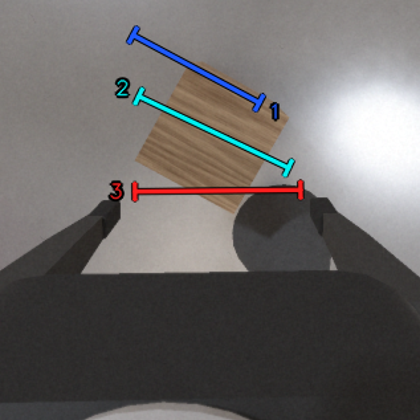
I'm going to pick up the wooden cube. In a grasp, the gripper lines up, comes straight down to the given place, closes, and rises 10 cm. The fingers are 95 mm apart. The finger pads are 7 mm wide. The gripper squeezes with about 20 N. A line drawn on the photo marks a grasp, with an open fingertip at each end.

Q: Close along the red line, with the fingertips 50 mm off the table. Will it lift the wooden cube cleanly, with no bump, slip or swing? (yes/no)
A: no
